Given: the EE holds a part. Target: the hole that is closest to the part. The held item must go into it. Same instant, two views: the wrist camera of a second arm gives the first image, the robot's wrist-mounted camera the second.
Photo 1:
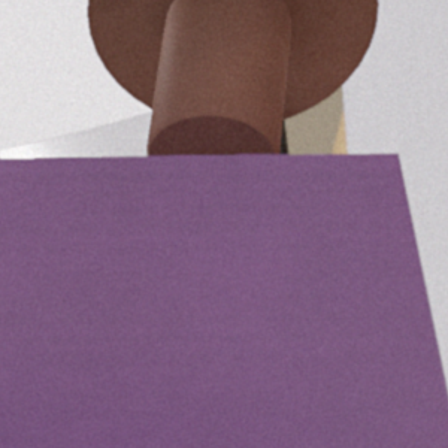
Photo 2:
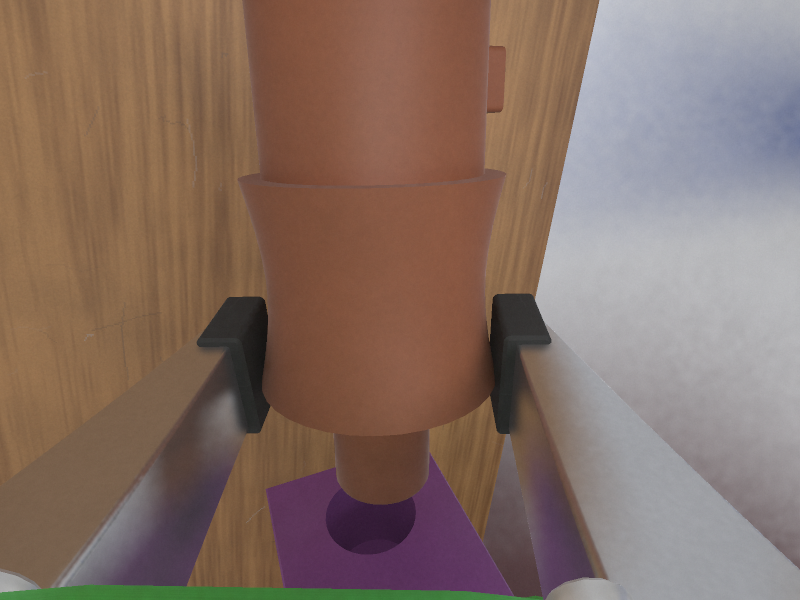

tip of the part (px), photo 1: (211, 160)
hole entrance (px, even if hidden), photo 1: (233, 251)
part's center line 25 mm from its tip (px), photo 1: (229, 15)
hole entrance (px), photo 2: (370, 512)
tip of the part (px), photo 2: (383, 473)
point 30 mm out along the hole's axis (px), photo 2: (360, 402)
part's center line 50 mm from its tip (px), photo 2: (374, 216)
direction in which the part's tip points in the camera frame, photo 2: [0.02, 0.95, 0.32]
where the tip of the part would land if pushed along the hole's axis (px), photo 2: (386, 517)
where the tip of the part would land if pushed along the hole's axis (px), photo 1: (218, 240)
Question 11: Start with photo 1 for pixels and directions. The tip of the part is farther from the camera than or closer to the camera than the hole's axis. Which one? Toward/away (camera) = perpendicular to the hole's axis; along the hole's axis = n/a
closer
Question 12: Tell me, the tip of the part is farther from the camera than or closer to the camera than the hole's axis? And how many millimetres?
closer, 3.0 mm
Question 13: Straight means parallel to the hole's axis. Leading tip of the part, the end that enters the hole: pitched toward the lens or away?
Away
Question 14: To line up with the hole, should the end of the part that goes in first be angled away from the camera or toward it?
toward
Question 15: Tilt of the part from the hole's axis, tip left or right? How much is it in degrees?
left, 10°
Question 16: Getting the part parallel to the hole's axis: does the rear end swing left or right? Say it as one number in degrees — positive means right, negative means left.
-10
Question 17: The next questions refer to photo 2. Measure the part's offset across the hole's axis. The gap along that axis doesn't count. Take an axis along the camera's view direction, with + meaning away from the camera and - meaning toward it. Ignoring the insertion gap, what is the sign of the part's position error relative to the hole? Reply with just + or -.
-
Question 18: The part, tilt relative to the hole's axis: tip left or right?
left
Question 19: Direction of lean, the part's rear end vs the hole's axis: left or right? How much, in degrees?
right, 2°
